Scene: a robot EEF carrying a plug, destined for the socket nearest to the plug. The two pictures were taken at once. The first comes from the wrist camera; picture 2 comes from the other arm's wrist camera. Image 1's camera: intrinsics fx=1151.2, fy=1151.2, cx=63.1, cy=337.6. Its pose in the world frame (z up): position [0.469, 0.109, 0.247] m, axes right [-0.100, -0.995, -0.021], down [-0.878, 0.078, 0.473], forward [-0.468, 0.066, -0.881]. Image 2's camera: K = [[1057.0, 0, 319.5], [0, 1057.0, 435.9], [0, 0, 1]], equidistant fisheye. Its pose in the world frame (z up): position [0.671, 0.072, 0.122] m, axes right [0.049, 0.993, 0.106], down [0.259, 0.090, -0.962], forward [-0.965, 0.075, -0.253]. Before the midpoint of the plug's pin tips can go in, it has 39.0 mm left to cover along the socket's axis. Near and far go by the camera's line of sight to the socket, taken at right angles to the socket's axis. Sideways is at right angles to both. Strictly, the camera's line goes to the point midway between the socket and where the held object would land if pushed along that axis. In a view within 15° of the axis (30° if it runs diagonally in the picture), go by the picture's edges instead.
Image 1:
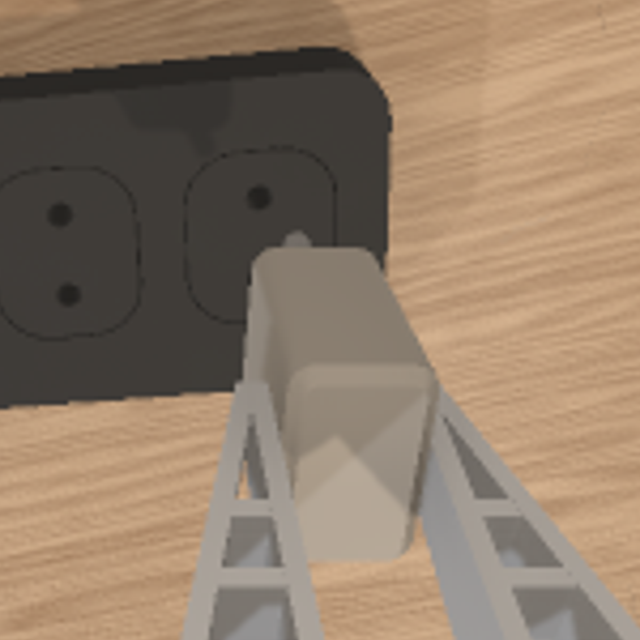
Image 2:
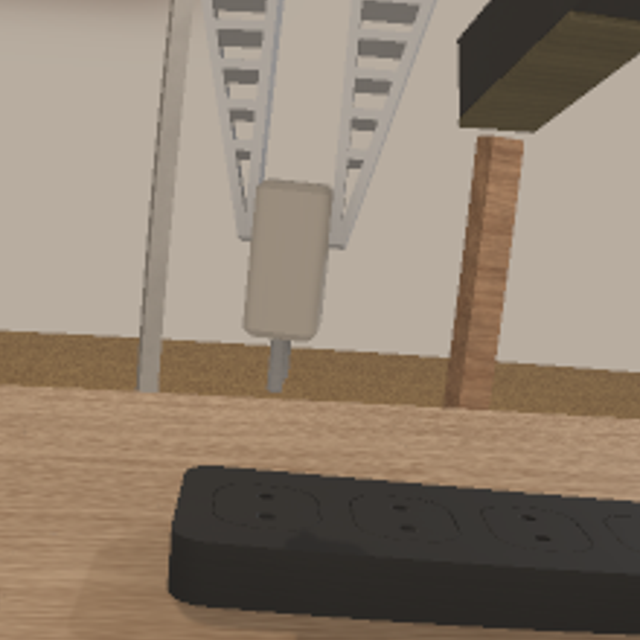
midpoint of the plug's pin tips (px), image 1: [290, 291]
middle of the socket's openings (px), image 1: [260, 239]
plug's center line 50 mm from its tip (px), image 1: [344, 444]
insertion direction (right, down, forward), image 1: [0.02, -0.47, 0.88]
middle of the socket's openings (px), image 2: [266, 505]
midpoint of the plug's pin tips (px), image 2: [277, 384]
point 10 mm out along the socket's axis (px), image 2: [269, 474]
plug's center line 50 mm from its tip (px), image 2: [295, 210]
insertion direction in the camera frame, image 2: [-0.11, 0.96, 0.25]
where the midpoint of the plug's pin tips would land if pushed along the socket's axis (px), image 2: [264, 512]
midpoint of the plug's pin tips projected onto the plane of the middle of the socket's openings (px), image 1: [262, 210]
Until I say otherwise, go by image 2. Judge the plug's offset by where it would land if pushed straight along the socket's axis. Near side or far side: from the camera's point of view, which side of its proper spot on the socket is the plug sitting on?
Near side
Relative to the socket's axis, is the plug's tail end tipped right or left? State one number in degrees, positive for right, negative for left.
0.0
